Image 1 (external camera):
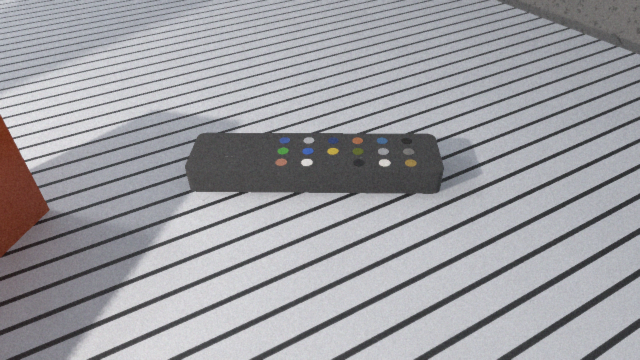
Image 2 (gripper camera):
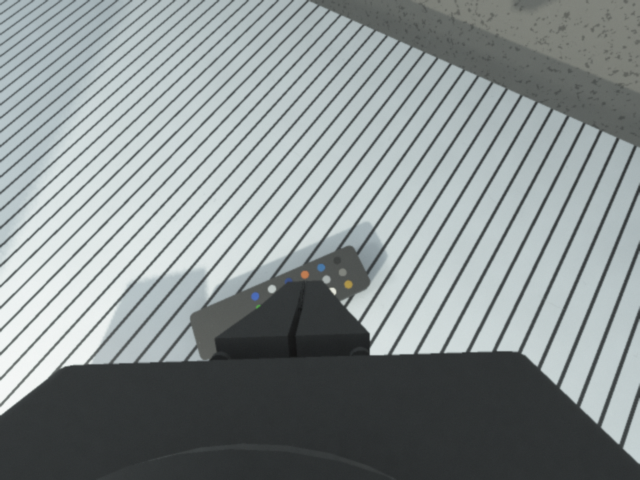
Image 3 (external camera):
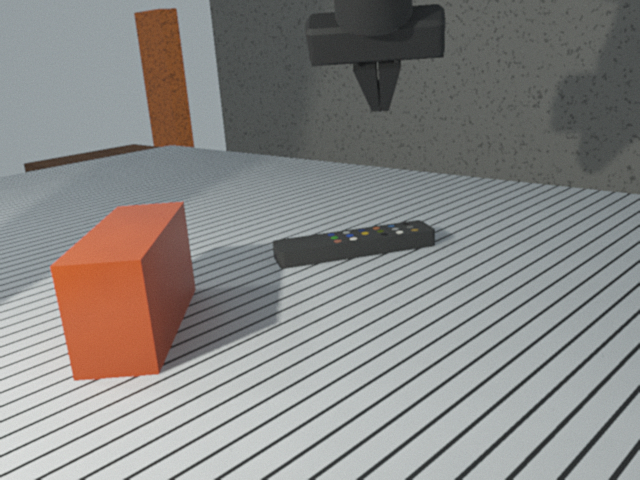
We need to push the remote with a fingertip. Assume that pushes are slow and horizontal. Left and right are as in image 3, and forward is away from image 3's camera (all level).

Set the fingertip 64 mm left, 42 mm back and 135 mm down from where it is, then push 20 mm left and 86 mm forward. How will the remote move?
It slides, and turns clockwise by about 40° (seen from above).
